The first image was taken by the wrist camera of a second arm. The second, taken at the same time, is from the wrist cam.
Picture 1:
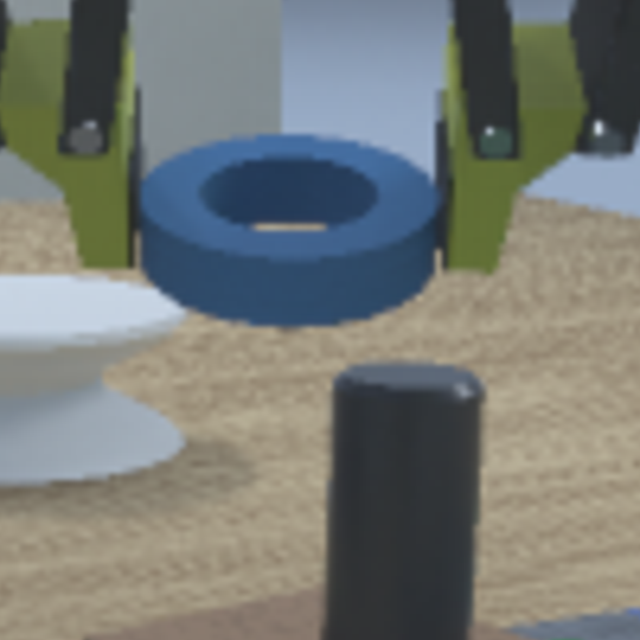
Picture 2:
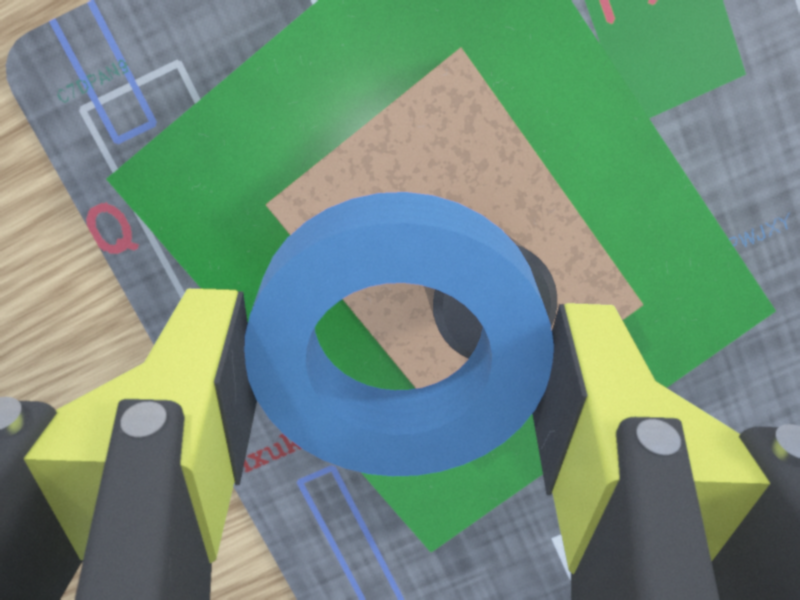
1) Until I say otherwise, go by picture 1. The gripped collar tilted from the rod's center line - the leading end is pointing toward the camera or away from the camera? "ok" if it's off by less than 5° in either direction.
away

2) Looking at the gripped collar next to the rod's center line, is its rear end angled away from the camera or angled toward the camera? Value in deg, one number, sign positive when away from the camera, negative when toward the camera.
-17
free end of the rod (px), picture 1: (409, 373)
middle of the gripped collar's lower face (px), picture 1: (288, 260)
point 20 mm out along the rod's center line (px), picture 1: (413, 236)
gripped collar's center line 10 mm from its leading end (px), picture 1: (289, 197)
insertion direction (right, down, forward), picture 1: [0.01, 0.99, 0.17]
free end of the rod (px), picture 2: (496, 306)
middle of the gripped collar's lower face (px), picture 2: (398, 323)
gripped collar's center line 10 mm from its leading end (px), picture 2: (398, 361)
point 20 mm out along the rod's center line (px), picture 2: (520, 338)
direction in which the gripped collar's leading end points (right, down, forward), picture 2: [0.00, -0.51, 0.86]
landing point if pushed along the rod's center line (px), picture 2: (395, 299)
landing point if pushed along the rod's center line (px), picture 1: (285, 369)

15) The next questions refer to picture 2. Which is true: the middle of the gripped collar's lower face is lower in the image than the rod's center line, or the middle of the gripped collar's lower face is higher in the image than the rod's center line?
higher

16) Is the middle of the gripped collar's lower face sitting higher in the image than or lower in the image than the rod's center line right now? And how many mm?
higher, 1 mm
